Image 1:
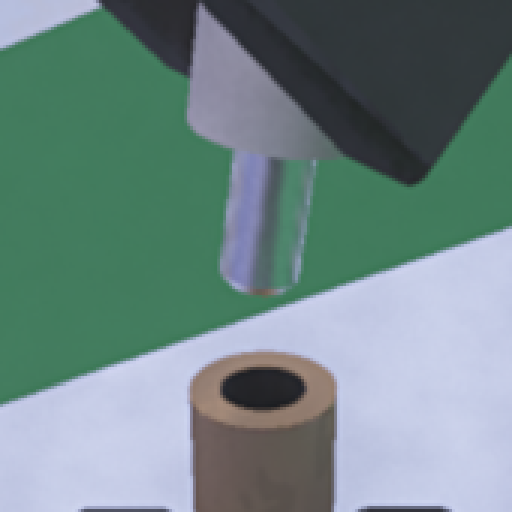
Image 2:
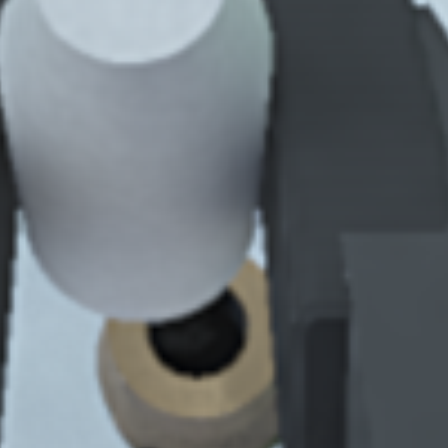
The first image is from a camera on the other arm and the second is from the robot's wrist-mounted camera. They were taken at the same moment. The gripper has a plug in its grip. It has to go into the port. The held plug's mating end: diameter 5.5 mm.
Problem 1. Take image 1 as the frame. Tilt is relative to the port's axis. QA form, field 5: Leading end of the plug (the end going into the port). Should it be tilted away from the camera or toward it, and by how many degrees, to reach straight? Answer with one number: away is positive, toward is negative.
4.5°
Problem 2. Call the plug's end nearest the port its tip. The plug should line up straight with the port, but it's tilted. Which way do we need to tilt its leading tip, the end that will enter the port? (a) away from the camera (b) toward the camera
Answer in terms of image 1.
a
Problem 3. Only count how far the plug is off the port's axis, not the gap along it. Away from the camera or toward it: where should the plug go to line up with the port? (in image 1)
Toward it
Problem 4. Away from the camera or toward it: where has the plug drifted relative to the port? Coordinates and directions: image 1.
Away from it
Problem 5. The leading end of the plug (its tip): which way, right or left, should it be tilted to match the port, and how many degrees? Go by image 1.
Right, 8.1°
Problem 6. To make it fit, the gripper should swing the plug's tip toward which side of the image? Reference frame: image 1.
Right
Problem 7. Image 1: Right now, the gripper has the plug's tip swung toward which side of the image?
Left
